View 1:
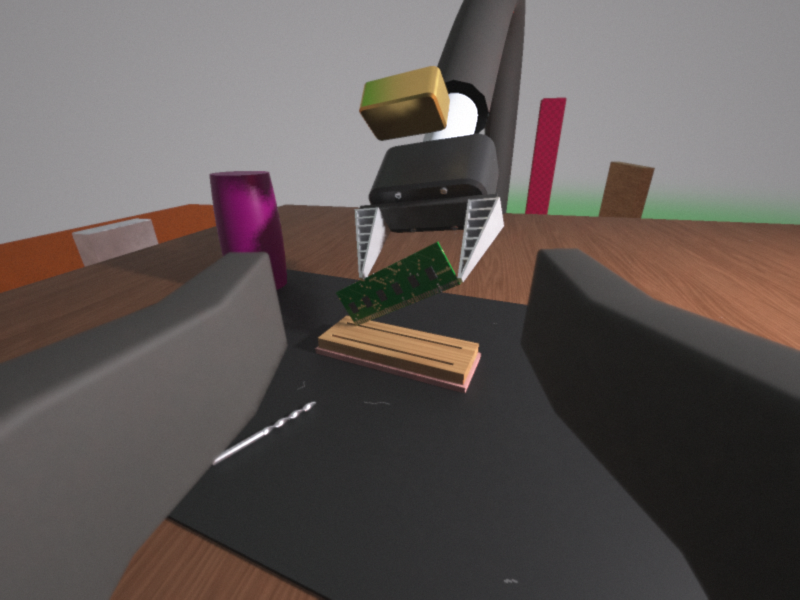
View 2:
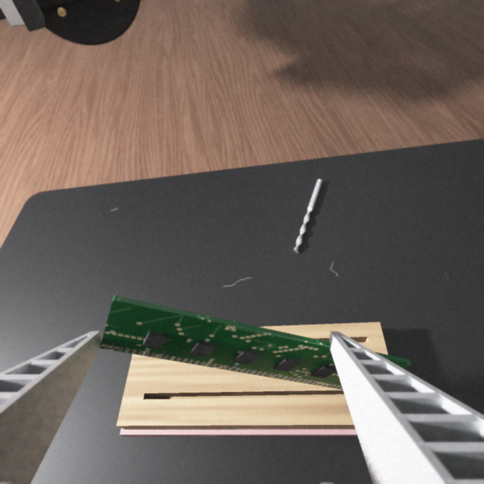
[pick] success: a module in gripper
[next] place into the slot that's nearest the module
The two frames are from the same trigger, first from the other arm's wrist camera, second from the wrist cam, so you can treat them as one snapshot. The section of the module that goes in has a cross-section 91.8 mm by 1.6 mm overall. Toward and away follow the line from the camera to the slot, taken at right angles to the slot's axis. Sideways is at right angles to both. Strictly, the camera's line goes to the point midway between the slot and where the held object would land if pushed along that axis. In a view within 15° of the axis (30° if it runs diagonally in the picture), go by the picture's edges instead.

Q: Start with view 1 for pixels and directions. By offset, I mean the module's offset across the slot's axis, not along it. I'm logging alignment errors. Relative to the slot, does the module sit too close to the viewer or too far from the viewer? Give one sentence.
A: It sits too close to the viewer.

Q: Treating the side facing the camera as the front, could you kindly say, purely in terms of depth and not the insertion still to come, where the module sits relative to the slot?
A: In front of it

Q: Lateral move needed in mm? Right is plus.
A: -2.2 mm

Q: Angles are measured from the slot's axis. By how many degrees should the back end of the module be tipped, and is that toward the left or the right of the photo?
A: 29°, toward the right.

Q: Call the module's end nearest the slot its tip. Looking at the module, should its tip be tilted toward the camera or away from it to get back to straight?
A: away

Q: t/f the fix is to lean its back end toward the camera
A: true
